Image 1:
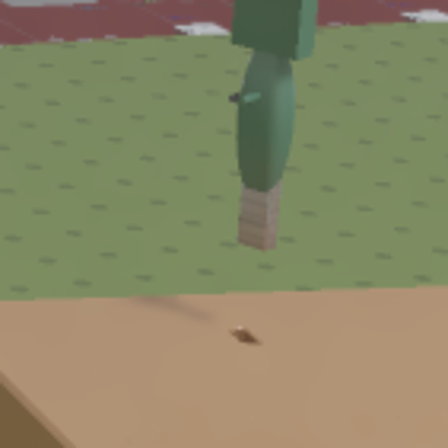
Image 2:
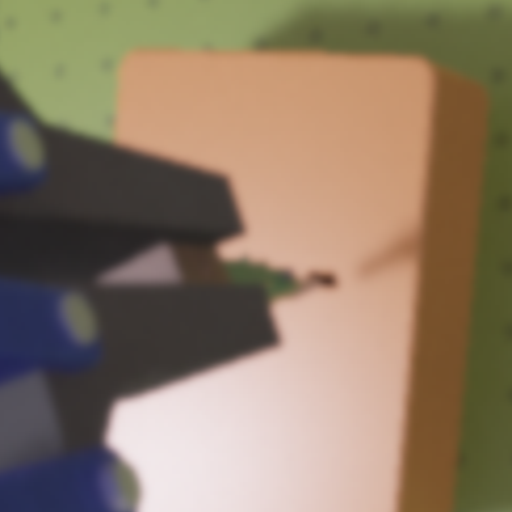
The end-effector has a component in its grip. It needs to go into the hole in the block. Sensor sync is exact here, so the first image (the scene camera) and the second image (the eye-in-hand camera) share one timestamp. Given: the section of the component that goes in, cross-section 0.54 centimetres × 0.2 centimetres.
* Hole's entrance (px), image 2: (321,279)
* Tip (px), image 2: (306,287)
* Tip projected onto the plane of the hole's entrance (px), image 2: (331,285)

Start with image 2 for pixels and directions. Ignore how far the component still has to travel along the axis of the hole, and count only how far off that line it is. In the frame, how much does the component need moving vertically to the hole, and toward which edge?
1.0 mm, toward the top edge

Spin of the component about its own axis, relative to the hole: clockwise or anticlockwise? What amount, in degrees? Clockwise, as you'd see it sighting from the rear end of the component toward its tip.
Can't tell exactly from this view: somewhere between 15° anticlockwise and 43° anticlockwise. I'd look again from closer, or from another side.

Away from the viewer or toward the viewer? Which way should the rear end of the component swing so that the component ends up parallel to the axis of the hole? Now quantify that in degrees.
0°

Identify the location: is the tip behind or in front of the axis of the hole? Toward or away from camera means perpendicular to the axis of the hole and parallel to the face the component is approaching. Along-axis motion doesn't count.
In front

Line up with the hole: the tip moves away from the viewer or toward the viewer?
Away
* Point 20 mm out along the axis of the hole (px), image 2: (275,283)
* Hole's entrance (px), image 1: (244,335)
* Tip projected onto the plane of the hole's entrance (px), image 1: (244,330)
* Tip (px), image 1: (254,245)
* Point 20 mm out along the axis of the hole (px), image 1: (262,183)
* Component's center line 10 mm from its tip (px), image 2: (282,287)
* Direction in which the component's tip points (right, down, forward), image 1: [-0.04, 0.91, 0.42]

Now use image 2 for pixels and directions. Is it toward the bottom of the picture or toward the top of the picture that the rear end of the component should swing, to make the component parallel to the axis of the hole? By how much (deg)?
Down, 2°

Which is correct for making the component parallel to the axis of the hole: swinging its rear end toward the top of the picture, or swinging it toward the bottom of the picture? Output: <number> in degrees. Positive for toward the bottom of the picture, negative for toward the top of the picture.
2
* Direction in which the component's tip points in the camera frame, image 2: [0.42, 0.00, 0.91]

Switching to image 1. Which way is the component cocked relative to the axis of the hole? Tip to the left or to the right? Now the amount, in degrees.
Right, 2°

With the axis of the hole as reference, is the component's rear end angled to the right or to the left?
Left

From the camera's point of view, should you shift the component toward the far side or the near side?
The near side

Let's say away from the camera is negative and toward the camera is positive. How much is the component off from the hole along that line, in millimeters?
-1.9 mm
